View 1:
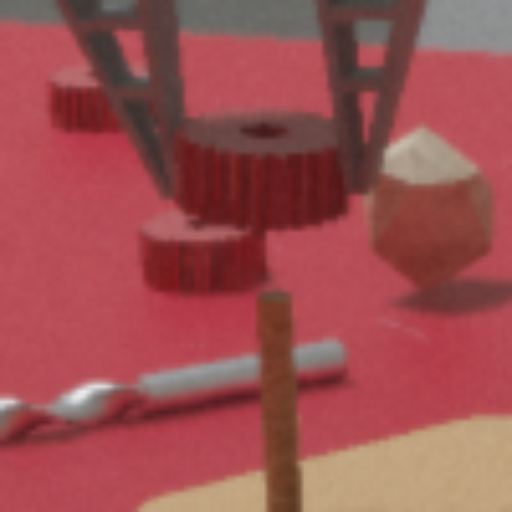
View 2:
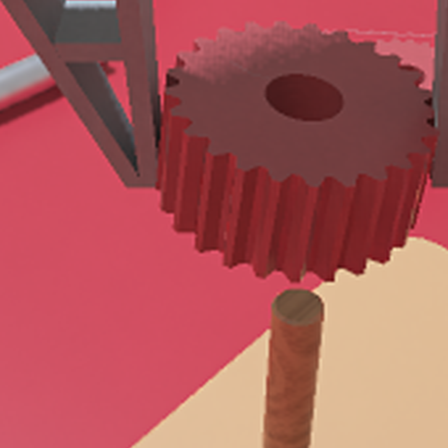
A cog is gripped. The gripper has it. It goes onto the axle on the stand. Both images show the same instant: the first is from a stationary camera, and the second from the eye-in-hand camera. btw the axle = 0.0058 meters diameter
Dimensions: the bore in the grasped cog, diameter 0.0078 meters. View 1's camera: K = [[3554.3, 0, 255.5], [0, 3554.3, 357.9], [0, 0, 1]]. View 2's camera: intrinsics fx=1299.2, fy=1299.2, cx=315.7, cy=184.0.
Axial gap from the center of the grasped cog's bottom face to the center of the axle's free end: 13 mm
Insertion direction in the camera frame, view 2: [-0.07, 0.77, 0.63]
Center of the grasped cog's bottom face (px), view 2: [287, 191]
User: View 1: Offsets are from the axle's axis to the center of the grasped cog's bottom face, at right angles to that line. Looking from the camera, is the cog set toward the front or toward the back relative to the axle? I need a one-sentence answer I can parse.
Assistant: It is set toward the back.
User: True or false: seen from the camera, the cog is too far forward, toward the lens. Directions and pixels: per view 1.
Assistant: False
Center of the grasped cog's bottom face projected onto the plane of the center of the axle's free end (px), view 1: [267, 289]
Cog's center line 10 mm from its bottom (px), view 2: [301, 114]
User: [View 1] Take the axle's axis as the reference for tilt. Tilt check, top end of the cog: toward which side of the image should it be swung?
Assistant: Left
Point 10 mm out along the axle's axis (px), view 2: [304, 235]
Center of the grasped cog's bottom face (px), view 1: [263, 205]
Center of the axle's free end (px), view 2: [298, 304]
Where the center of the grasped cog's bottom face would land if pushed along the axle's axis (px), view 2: [280, 285]
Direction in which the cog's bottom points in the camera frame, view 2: [-0.15, 0.77, 0.63]
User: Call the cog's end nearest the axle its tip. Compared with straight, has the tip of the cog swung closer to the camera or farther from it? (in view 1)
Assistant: farther
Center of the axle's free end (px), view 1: [273, 295]
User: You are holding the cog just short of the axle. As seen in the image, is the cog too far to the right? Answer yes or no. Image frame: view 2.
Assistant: No
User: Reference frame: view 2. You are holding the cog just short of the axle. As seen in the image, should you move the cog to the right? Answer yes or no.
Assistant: Yes
